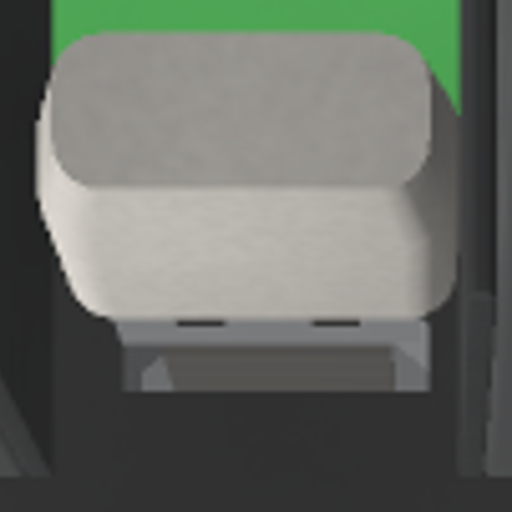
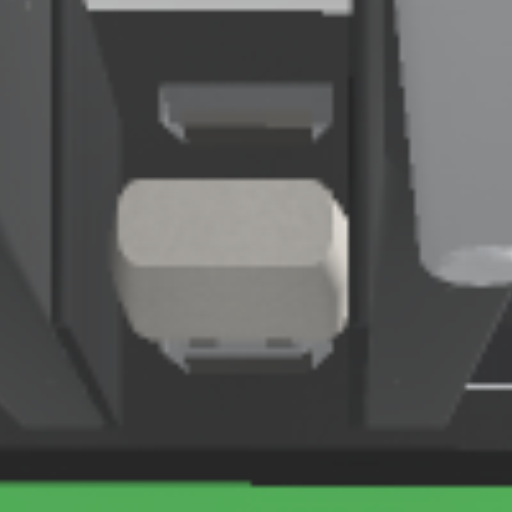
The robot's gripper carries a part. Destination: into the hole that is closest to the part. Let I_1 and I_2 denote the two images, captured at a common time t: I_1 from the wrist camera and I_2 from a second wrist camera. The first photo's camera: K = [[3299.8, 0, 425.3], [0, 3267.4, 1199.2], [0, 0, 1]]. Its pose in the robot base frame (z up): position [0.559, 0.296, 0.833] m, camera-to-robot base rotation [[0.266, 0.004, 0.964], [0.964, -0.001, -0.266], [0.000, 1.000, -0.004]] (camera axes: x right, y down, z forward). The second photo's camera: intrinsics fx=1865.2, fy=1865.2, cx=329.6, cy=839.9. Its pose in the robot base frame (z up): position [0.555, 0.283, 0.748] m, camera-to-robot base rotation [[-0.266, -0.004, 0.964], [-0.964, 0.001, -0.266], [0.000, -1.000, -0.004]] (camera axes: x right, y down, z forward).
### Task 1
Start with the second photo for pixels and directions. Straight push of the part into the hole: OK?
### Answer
Yes. It's lined up and straight, so push it straight in.
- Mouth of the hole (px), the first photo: [276, 338]
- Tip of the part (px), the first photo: [272, 298]
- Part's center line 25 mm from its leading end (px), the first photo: [242, 124]
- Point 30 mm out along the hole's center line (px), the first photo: [236, 137]
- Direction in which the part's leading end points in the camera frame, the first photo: [0.00, 0.00, 1.00]
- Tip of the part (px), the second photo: [243, 328]
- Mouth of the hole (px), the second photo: [247, 343]
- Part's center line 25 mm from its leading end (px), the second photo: [226, 230]
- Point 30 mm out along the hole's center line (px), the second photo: [231, 230]
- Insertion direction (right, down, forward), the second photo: [-0.01, 0.00, 1.00]
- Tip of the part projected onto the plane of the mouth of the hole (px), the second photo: [246, 347]
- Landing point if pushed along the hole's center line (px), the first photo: [278, 331]
